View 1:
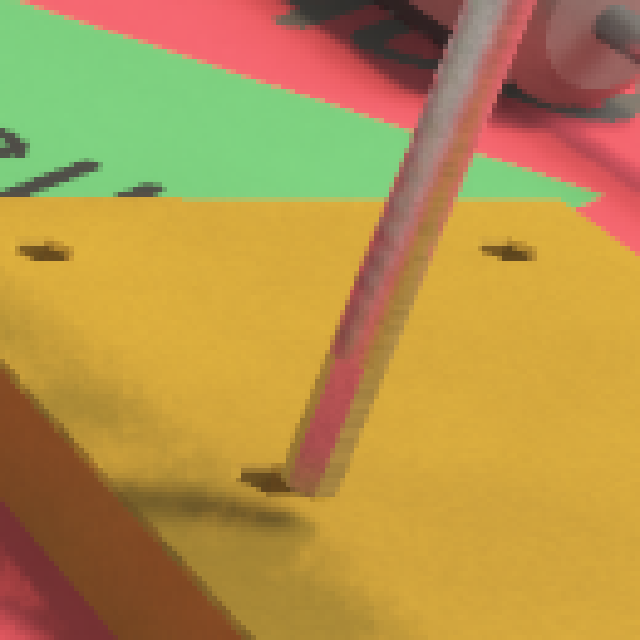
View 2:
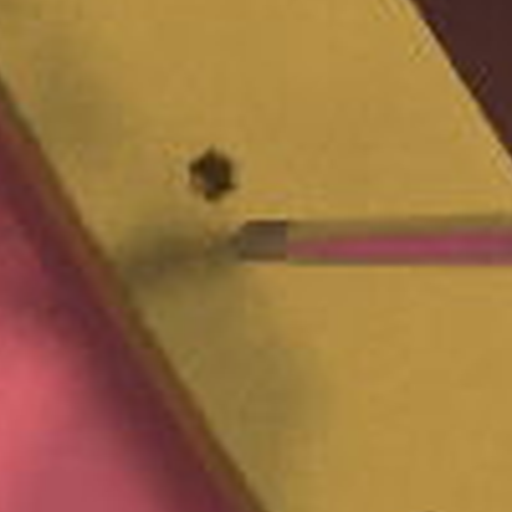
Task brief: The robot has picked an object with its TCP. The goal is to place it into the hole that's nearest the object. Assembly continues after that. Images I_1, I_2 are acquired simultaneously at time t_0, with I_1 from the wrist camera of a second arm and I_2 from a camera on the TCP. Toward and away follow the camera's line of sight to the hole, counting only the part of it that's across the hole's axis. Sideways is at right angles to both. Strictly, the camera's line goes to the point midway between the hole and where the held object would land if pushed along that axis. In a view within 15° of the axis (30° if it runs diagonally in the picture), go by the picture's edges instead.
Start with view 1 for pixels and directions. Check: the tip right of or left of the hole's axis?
right
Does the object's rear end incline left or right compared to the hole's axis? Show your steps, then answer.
Tip at (306, 487)
30 mm back along its center line: (470, 75)
If it were straight, that would be at (414, 65)
The difference has a component of 56.6 px right
At about 16.84 px/mm, that's 56.6 / 16.84 = 3.4 mm
Its rear end leans asin(3.4 / 30) = 7° that way, so its tip points left
So: right
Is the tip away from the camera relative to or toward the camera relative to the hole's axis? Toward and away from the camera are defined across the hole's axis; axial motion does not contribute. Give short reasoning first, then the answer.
View 1: tip at (306, 487), hole at (270, 477)
View 2: tip at (248, 243), hole at (212, 176)
Let g be the gap along the axis, d the offset away from view 1's camera, and s the offset to the right in view 1
s ≈ 2.4 mm
In view 1 it looks -0.1 mm out along the axis: 0.91 g + 0.41 d = -0.1
In view 2 it looks 5.9 mm across the axis (down is positive): -1.0 d + 0.05 s = 5.9
Solving: g = 2.5 mm, d = -5.8 mm
So: toward
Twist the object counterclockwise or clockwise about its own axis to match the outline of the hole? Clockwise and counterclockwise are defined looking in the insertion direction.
clockwise
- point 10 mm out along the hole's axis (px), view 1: (303, 346)
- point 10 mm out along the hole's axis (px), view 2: (255, 174)
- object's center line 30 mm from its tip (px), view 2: (444, 240)
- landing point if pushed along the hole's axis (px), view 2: (238, 242)
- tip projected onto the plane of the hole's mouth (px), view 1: (298, 519)
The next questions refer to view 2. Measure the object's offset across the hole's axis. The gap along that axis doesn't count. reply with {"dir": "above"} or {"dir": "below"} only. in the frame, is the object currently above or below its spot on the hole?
{"dir": "below"}
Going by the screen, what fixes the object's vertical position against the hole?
Bring it higher
